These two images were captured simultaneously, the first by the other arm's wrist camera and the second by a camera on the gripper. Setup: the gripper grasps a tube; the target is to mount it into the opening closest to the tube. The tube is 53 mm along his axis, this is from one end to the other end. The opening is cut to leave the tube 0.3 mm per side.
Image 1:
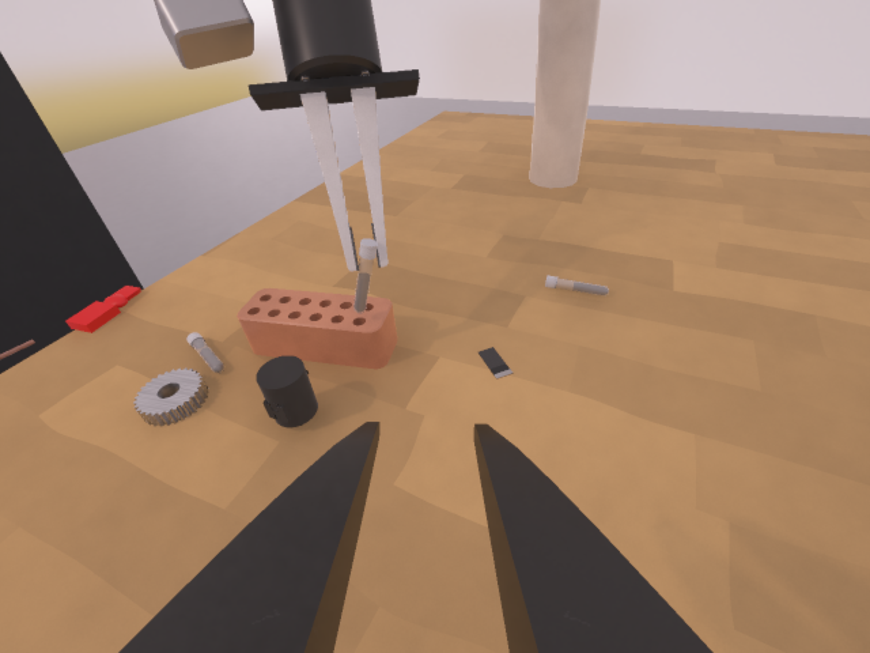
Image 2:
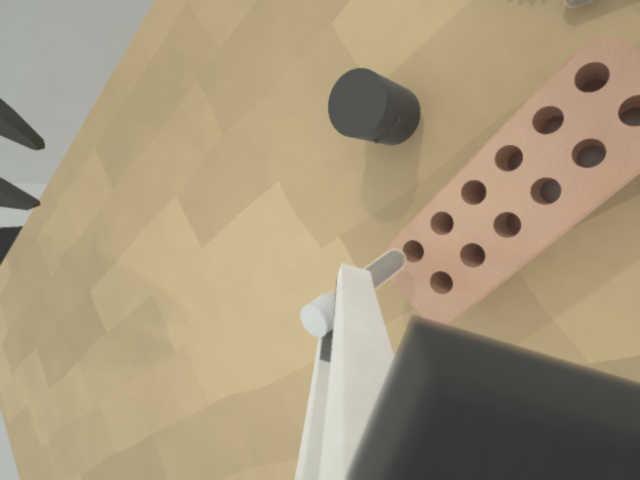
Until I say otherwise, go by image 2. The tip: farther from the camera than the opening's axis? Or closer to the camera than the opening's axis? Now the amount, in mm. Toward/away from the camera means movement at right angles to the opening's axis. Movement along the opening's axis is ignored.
2 mm farther
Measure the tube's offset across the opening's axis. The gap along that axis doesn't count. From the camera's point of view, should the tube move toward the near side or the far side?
Toward the near side.
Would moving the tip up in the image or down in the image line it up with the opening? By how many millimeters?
0 mm
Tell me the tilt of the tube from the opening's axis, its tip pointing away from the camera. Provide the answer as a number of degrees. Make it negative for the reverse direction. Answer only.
-11
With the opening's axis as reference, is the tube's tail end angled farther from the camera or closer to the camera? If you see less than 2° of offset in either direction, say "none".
farther
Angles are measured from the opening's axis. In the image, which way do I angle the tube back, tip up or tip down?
Tip down
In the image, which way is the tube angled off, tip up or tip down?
Tip up
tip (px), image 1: (359, 312)
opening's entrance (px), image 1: (359, 321)
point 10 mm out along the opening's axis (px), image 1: (356, 310)
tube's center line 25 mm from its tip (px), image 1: (363, 281)
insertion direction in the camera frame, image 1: [0.05, 0.77, 0.64]
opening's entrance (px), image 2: (413, 251)
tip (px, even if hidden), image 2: (400, 255)
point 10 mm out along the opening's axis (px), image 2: (402, 254)
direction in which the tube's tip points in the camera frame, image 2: [0.64, -0.33, 0.70]
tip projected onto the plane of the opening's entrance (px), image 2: (409, 252)
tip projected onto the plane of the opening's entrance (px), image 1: (361, 322)
